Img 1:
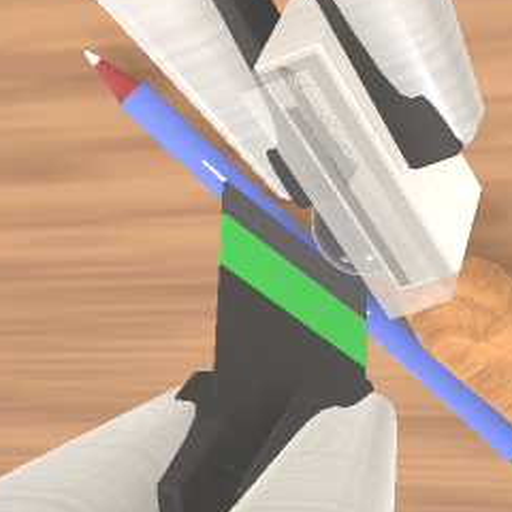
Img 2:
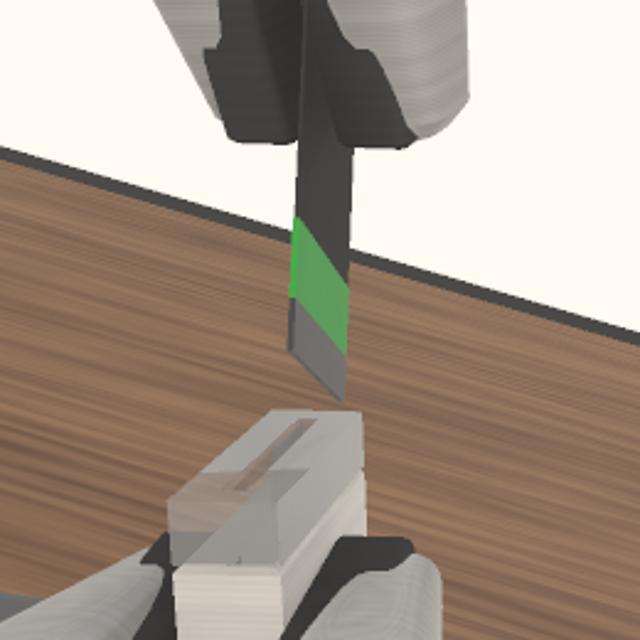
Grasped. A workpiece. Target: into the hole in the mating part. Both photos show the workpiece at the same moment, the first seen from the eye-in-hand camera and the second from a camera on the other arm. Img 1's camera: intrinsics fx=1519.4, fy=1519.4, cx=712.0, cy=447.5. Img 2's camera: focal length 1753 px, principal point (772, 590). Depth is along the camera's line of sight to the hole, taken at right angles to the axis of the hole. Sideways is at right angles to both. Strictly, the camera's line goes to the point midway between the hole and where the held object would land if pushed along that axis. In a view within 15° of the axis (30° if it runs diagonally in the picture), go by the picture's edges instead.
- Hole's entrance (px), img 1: (351, 202)
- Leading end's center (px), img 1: (299, 239)
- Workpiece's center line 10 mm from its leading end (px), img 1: (297, 319)
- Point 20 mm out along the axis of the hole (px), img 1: (309, 314)
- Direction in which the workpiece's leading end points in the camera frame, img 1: [-0.10, -0.88, 0.46]
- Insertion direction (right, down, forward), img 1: [0.03, -0.67, 0.74]
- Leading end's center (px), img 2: (317, 378)
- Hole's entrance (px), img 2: (274, 451)
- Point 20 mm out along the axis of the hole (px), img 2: (259, 203)
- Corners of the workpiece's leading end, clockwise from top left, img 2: (288, 352), (294, 352), (343, 401), (337, 401)
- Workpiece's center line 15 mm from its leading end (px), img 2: (326, 194)
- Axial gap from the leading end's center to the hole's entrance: 6.4 mm
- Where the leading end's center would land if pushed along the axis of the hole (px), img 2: (321, 456)
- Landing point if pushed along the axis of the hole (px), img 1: (312, 205)
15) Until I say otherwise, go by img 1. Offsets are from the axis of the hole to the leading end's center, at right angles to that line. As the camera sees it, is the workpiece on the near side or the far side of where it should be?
the far side
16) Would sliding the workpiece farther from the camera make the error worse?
Yes
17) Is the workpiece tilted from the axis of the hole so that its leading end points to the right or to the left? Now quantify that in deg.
16 deg left
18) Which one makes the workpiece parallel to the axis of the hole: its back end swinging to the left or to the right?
Left
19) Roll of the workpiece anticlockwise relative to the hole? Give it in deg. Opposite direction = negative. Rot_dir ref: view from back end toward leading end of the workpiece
3
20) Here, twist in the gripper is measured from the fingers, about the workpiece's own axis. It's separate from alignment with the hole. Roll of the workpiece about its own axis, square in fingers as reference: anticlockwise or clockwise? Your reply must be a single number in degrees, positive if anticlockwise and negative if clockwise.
27
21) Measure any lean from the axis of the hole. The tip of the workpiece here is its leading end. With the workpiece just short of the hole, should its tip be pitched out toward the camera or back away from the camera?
Back away from the camera
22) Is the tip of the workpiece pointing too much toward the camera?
Yes
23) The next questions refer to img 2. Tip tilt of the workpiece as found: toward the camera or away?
As found, the tip is tilted 21° toward the camera.
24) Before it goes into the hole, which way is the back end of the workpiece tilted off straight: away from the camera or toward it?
The back end is tilted 21° away from the camera.
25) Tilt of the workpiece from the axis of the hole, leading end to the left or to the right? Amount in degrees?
5 deg left
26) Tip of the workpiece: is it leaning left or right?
Left.
